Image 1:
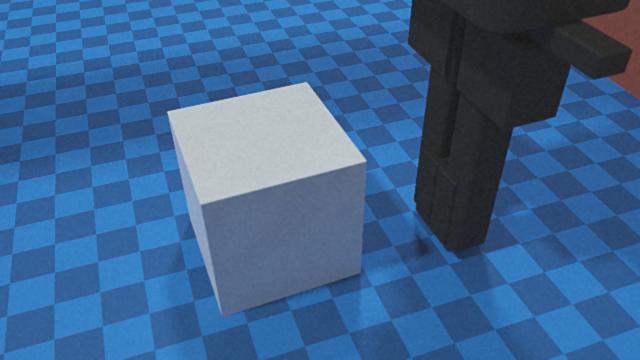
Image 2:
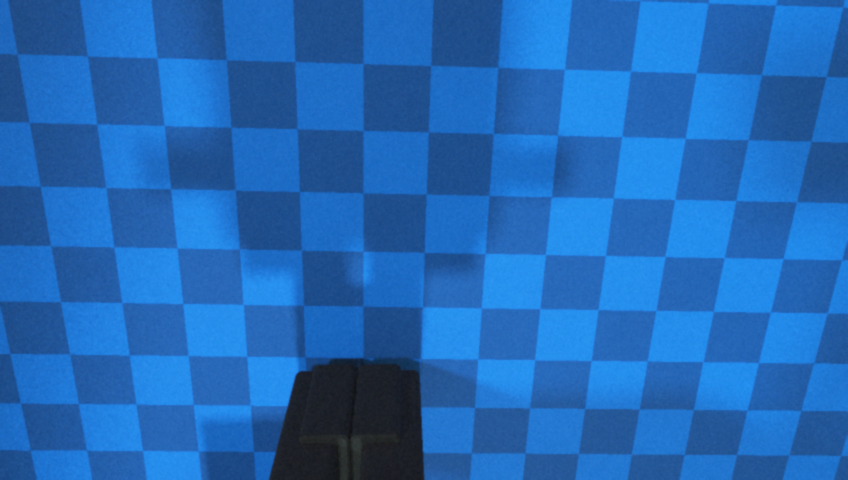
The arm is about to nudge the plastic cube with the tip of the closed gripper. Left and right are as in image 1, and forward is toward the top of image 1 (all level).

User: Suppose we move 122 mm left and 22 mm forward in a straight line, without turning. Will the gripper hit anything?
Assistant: Yes
